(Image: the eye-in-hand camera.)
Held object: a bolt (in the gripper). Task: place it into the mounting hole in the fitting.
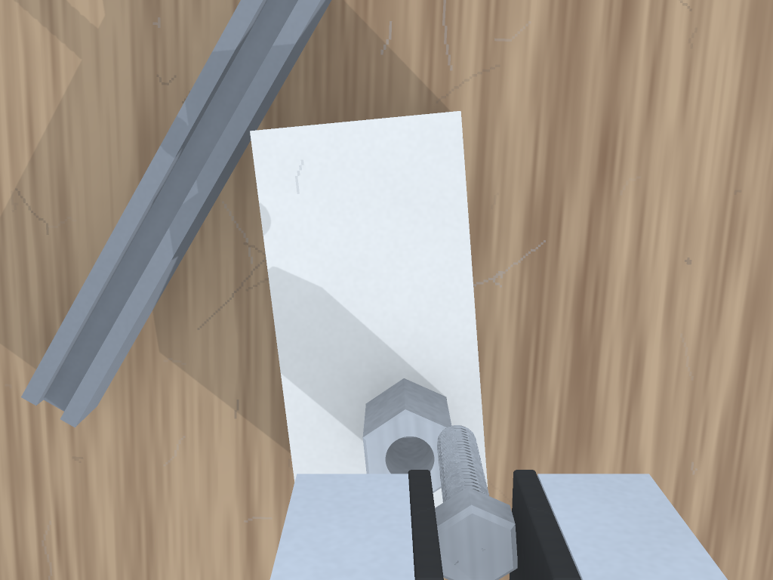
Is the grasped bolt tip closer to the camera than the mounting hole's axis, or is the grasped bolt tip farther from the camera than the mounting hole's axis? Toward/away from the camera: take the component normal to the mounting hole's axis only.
closer

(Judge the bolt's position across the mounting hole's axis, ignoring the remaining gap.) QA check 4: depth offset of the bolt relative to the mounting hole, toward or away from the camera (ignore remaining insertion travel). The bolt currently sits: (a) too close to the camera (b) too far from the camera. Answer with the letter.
a
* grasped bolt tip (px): (456, 442)
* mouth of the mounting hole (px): (409, 459)
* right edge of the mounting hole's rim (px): (434, 456)
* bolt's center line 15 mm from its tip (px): (466, 500)
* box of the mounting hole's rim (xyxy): [385, 436, 434, 481]
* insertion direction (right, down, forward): [0.01, -0.21, 0.98]
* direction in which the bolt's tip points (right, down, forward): [0.02, -0.21, 0.98]
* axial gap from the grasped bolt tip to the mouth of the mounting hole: 0.6 cm
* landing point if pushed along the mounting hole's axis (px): (452, 425)
